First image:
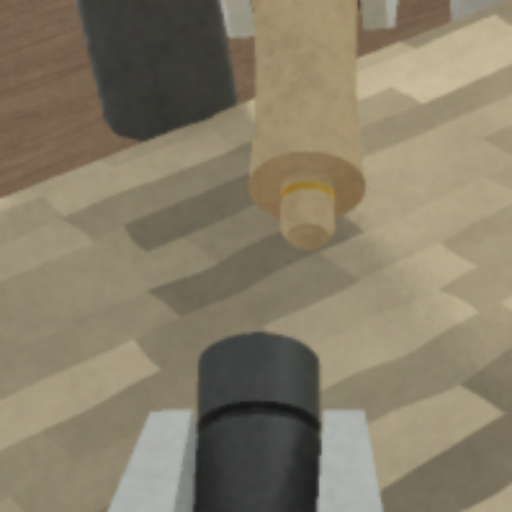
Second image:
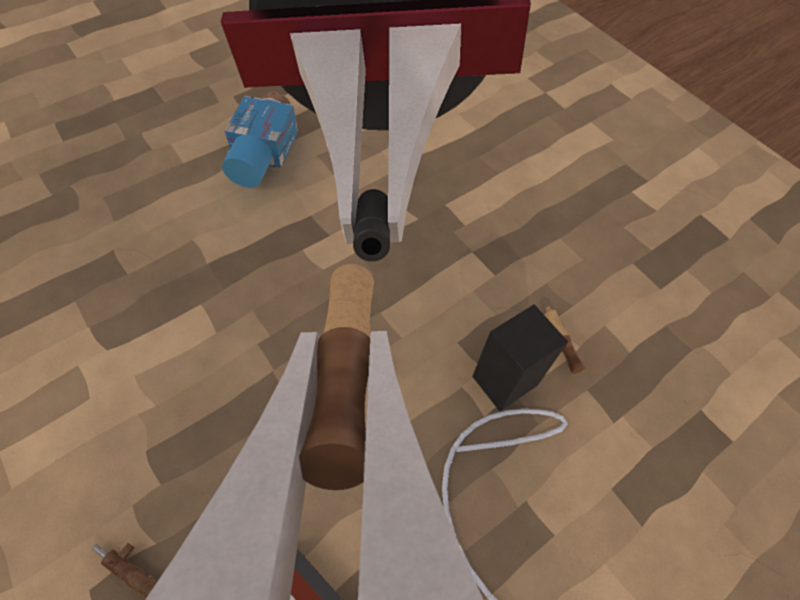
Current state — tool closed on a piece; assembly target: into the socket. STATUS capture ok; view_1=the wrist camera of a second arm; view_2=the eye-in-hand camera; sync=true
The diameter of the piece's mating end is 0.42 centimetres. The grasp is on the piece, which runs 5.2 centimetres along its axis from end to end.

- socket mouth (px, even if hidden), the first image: [259, 360]
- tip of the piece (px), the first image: [308, 236]
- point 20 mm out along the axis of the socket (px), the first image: [260, 143]
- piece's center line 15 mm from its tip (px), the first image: [306, 88]
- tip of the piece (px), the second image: [353, 270]
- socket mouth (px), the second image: [371, 246]
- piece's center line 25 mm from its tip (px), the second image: [345, 345]
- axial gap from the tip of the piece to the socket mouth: 10.6 mm
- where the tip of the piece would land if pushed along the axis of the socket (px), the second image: [355, 246]
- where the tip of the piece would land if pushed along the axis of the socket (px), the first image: [309, 356]

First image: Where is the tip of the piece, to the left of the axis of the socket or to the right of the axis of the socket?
right

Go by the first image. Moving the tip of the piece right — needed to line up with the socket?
no
